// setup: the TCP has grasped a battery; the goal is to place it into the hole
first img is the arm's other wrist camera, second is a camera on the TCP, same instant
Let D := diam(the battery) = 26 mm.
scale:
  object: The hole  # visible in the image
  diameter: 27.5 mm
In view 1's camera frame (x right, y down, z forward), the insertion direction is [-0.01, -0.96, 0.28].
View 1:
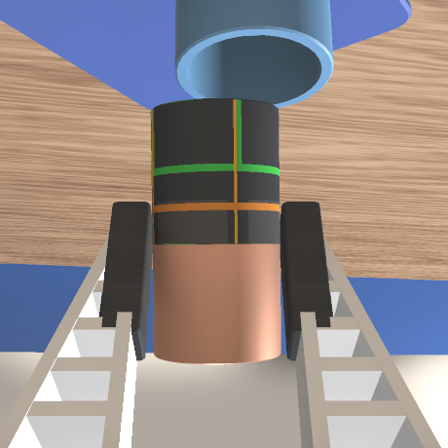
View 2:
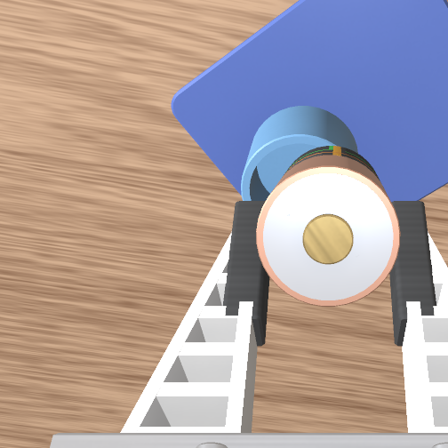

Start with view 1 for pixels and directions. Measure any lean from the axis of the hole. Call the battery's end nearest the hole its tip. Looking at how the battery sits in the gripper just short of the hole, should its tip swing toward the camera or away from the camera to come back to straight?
Its tip should swing 17.3° away from the camera.

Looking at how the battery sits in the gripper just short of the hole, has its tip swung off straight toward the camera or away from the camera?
Its tip has swung 17.3° toward the camera.

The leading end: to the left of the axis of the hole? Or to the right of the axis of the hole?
Left

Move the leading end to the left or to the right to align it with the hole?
Right

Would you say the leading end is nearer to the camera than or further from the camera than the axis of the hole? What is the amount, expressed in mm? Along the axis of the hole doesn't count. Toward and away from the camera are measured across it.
Further, 1.7 mm

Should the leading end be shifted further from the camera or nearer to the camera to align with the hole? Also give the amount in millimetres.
Nearer, 1.7 mm

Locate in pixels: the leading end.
[214, 110]

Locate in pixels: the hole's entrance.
[253, 74]

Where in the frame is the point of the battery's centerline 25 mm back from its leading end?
[216, 232]

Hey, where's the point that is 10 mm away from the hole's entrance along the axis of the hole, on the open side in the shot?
[254, 118]

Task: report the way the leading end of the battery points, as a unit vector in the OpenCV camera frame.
[-0.01, -1.00, -0.02]

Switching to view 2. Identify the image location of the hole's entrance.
[300, 192]

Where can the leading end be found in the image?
[330, 196]

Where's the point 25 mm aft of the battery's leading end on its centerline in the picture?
[329, 214]

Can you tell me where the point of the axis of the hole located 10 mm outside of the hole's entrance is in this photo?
[299, 209]

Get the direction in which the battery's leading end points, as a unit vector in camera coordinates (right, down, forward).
[0.01, -0.23, 0.97]

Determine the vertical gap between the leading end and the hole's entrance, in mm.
7.0 mm

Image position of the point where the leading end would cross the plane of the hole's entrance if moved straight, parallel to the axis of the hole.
[331, 185]

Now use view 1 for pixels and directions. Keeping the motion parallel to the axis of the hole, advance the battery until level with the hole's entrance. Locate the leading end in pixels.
[214, 79]
